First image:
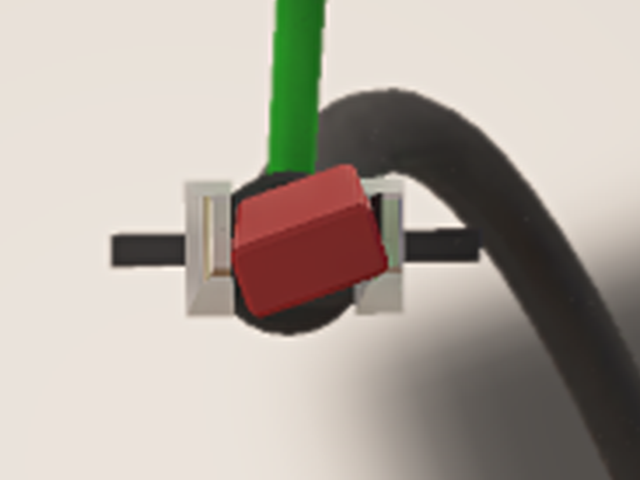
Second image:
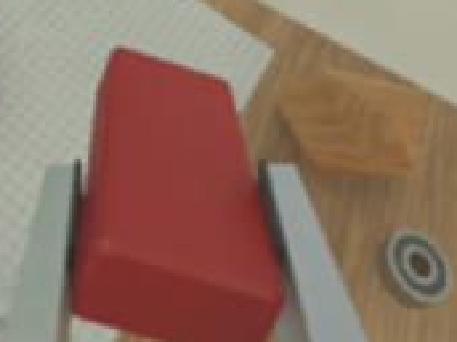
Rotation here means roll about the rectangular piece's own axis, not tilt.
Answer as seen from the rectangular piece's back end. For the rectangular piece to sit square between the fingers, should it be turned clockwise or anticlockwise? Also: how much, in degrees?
anticlockwise, 18.9°

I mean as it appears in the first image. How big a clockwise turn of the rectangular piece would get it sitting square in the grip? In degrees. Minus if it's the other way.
18.9

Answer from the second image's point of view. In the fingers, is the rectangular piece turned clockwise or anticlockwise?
clockwise
